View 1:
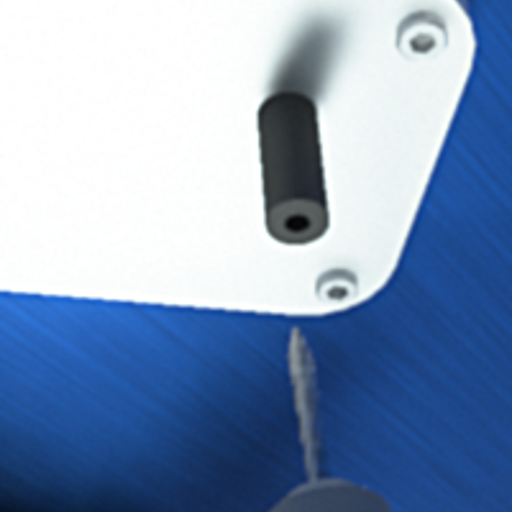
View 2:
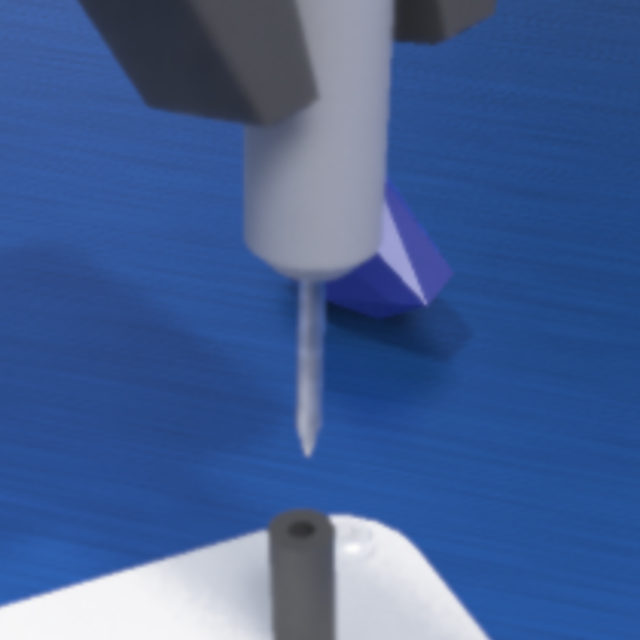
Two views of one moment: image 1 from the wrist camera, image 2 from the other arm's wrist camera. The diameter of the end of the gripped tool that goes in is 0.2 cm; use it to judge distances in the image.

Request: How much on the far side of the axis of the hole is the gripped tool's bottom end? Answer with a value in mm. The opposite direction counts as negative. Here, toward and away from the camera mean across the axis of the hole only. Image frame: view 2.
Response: -2.5
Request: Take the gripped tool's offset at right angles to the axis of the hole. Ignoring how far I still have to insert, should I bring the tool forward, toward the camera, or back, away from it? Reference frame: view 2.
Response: I should bring it back.
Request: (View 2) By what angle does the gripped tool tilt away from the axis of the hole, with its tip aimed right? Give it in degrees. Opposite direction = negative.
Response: -2
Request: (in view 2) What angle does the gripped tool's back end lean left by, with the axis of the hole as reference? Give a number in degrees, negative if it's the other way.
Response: -2
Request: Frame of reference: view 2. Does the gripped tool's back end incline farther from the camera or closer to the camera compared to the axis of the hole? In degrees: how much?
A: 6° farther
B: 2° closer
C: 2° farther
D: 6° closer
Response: C
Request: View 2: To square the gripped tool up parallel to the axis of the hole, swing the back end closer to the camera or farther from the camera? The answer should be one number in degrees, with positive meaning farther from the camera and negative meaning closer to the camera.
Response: -2
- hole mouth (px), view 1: (297, 223)
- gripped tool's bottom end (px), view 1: (295, 328)
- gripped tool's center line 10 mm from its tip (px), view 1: (311, 424)
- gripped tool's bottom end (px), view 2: (307, 455)
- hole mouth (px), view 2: (301, 529)
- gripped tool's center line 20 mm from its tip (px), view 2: (313, 228)
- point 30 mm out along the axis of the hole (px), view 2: (291, 210)
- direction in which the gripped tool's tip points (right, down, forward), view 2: [-0.05, 0.78, 0.62]
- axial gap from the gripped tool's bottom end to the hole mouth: 9.5 mm
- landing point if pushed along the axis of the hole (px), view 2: (310, 547)
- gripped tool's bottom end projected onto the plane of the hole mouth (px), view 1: (288, 243)
